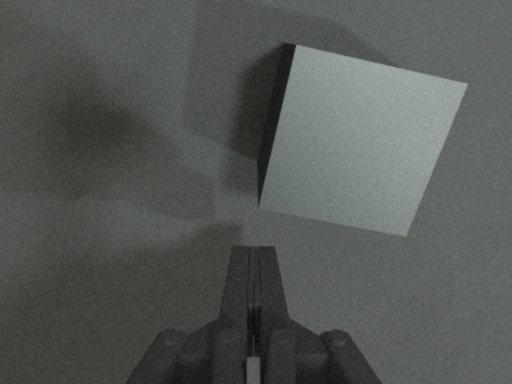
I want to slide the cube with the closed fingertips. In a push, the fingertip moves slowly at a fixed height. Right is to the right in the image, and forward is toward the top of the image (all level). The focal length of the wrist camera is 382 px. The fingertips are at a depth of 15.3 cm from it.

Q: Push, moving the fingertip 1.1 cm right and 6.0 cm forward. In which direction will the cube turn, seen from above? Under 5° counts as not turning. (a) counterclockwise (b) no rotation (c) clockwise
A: c

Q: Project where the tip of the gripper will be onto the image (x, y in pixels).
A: [285, 121]

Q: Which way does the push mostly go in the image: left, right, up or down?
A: up

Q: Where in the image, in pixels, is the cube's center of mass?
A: [339, 131]
